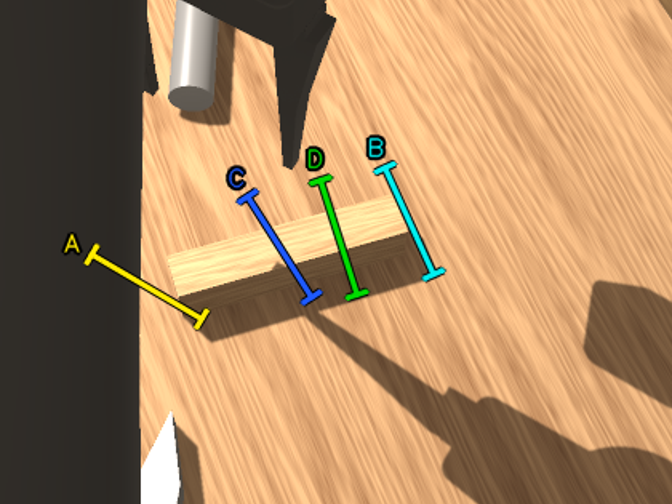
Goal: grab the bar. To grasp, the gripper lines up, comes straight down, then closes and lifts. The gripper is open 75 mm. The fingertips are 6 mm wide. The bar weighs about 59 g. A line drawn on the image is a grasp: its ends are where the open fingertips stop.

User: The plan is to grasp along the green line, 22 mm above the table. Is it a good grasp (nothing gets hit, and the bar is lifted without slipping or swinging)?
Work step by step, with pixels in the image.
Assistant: Open fingertips: (320, 180) and (357, 294)
Way in: clear.
The fingers overlap it by 7 mm from their tips.
Width at the pads: 25 mm
Once gripped, the pads press on it head-on.
Weight: about 59 g
Center of mass: (288, 255), 29 mm horizontally from the middle of where it's gripped
The pads can hold that.
Answer: Yes.
